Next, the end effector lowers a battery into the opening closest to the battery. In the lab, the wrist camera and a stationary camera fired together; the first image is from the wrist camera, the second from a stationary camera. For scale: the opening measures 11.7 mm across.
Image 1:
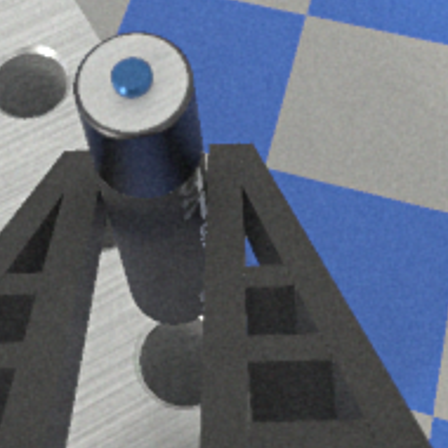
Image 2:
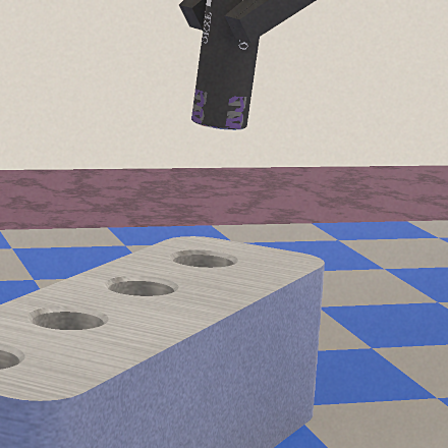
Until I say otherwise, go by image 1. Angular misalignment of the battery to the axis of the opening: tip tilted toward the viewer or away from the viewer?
away

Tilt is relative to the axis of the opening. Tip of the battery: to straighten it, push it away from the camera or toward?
Toward

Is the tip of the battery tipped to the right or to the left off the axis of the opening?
right

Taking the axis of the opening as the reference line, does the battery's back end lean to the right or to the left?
left

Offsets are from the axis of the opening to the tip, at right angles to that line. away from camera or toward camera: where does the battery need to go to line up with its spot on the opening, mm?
away from camera, 2 mm

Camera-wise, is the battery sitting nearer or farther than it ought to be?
nearer
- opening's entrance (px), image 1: (184, 357)
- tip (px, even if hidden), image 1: (175, 279)
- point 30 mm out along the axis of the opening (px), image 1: (175, 247)
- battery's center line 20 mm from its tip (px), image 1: (158, 202)
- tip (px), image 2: (218, 124)
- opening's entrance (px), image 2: (203, 258)
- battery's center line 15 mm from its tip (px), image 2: (229, 44)
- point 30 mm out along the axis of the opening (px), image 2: (212, 101)
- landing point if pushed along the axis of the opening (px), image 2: (211, 257)
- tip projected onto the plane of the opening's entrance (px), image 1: (183, 370)
